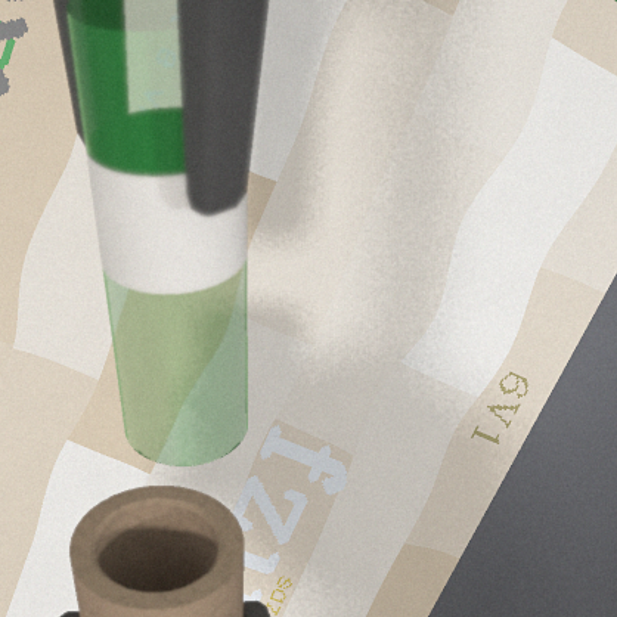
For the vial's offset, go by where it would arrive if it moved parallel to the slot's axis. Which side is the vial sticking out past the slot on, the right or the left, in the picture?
right
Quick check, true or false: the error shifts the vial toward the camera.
False
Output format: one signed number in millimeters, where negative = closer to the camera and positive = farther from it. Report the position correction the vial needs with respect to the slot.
-3.5
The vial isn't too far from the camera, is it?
Yes, it is.
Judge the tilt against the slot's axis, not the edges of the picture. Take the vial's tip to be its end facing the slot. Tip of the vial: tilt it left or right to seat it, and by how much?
Left by 2°
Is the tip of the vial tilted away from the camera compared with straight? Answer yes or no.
yes
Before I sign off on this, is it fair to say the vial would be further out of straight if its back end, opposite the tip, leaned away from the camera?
No
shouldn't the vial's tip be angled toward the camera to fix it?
yes
